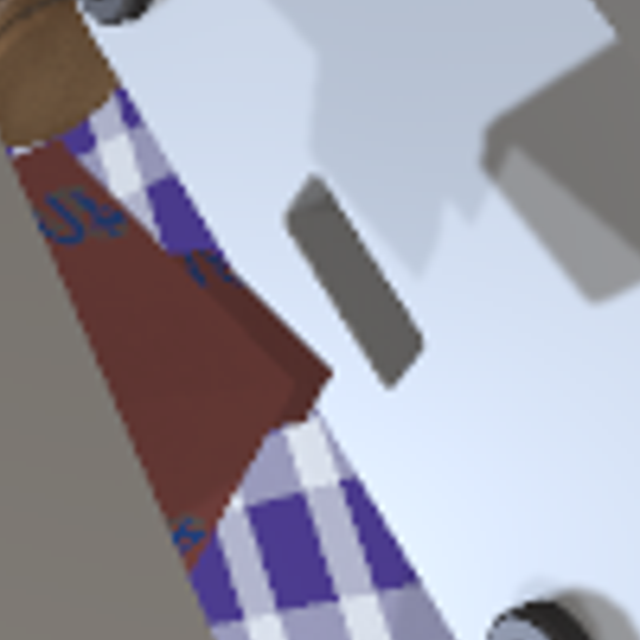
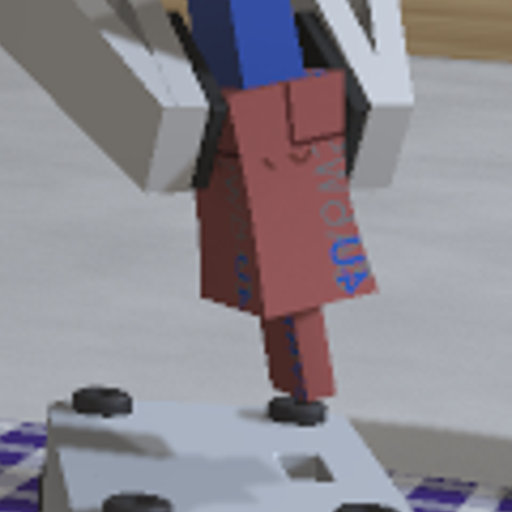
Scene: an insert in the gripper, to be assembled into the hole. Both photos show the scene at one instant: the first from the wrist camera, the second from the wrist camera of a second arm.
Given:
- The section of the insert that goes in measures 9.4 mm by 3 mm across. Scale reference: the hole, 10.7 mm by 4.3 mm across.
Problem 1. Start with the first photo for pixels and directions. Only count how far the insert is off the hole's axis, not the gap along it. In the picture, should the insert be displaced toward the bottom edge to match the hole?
No

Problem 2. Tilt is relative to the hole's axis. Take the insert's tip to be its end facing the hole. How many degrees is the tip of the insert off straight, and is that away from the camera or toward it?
13°, away from the camera

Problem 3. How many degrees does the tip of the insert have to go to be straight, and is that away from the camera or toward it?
13°, toward the camera

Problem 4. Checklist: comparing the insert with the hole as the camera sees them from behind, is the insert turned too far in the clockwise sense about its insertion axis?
No

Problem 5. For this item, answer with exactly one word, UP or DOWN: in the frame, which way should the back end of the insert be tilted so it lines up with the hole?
DOWN

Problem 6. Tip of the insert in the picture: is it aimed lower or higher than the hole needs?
lower

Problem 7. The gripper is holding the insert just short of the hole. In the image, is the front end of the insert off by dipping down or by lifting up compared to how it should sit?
down

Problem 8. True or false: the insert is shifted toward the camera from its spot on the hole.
True

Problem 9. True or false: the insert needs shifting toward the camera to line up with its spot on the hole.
False

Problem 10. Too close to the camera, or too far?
Too close.
